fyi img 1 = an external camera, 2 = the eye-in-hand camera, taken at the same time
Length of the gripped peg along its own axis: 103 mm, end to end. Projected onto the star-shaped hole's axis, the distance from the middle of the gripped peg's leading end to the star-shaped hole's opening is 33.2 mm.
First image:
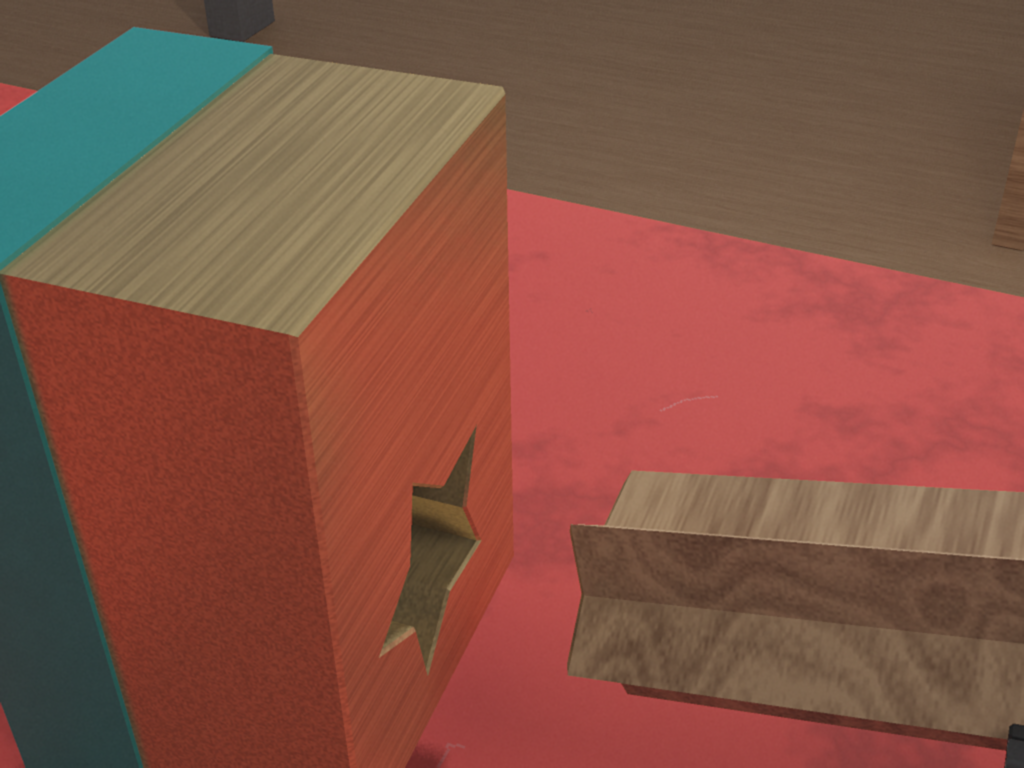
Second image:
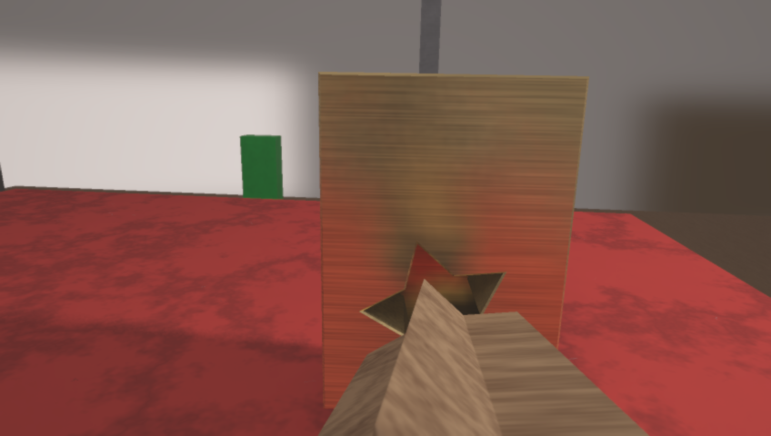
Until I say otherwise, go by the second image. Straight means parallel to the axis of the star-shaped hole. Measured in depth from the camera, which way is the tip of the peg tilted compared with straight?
Away from the camera
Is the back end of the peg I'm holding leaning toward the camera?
Yes.
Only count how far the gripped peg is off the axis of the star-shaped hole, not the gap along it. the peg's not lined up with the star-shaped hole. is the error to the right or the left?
to the right
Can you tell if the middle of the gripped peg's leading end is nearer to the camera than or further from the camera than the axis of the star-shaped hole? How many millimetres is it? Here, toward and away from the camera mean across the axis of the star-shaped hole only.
3 mm nearer
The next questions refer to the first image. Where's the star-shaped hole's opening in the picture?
(437, 555)
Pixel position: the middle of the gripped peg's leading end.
(607, 586)
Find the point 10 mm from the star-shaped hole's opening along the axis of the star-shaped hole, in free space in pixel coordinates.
(487, 568)
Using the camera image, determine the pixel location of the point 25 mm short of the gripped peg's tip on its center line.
(740, 600)
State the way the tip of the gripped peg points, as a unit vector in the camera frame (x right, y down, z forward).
[-0.86, -0.02, 0.50]
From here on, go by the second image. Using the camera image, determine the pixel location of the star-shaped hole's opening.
(438, 313)
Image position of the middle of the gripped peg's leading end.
(448, 357)
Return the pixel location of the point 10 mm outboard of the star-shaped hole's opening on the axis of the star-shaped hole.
(440, 327)
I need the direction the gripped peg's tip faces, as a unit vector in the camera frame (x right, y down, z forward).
[0.11, 0.04, 0.99]
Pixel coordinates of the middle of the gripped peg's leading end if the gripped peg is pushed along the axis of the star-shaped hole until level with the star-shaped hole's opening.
(439, 305)
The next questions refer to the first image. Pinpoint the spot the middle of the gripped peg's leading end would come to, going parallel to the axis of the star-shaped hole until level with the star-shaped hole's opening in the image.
(437, 543)
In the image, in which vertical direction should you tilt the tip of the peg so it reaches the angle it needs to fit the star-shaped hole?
Up
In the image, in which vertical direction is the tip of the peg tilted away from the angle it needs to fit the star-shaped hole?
Down
